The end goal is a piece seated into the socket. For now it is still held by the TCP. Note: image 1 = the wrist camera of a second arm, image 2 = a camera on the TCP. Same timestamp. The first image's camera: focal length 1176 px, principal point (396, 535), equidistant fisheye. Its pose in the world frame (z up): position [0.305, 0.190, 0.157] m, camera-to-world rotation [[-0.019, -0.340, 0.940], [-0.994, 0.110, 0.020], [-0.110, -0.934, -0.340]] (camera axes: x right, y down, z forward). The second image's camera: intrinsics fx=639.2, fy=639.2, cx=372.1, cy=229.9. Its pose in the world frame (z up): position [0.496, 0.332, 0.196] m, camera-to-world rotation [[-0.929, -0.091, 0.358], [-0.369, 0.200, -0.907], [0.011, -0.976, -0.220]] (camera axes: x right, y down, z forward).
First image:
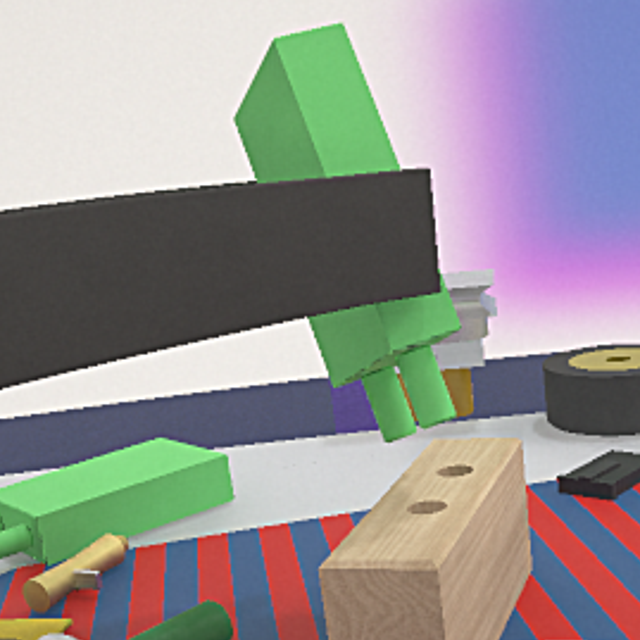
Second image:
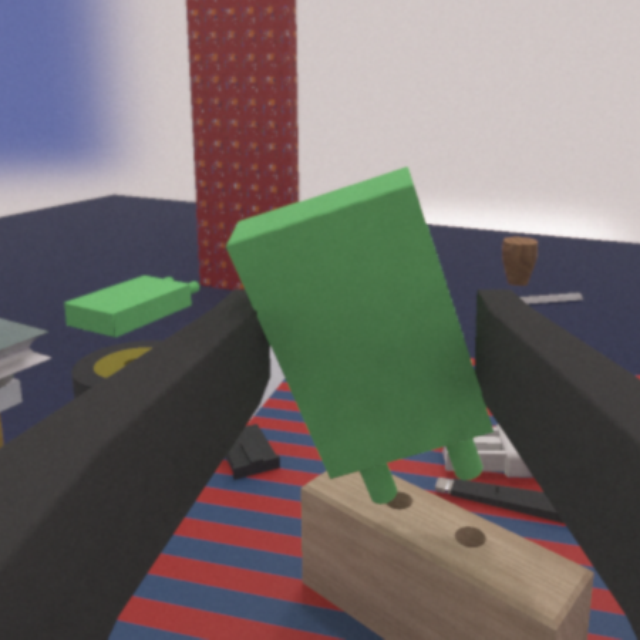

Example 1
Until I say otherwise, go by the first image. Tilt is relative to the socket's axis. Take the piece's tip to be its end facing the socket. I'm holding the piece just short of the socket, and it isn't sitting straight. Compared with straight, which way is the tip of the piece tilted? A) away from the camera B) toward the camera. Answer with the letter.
B
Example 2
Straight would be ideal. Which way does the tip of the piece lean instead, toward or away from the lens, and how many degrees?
Toward the lens, 15.1°
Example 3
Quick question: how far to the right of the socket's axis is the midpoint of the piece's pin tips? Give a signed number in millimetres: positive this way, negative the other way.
-3.2
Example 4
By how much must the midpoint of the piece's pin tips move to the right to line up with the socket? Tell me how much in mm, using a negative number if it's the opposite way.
3.2
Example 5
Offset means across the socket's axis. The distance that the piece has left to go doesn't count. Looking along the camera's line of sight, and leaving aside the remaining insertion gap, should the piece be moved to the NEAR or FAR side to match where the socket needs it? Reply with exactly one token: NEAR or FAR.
NEAR
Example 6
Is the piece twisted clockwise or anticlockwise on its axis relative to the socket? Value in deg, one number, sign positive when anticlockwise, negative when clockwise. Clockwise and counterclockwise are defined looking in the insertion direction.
39.5
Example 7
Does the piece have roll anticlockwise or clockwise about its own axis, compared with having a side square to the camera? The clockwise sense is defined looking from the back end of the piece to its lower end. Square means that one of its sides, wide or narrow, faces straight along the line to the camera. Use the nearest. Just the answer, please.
anticlockwise
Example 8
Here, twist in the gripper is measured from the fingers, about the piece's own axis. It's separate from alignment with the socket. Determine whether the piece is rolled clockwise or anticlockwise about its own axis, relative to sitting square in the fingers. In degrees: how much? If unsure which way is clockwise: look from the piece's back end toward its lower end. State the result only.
anticlockwise, 1.5°
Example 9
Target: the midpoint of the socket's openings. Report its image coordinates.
(441, 488)
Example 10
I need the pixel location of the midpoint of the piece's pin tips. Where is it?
(419, 431)
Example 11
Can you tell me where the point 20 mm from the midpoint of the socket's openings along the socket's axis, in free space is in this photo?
(431, 394)
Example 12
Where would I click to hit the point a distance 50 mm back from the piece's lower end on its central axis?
(334, 205)
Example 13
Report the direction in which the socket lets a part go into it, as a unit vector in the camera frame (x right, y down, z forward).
[0.11, 0.93, 0.34]
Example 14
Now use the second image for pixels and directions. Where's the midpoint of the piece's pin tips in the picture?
(426, 483)
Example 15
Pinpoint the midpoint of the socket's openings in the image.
(433, 517)
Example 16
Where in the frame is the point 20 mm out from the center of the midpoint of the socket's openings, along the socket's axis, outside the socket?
(435, 451)
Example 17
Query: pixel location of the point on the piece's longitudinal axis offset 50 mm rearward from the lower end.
(365, 323)
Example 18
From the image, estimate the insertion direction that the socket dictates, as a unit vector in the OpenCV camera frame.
[-0.01, 0.98, 0.22]
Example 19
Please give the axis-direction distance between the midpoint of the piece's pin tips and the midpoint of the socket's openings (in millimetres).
12.3 mm
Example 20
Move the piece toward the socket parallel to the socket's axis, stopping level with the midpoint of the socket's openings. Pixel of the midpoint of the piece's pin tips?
(425, 523)
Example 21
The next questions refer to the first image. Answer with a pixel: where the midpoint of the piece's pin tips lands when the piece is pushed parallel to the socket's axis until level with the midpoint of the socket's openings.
(426, 488)
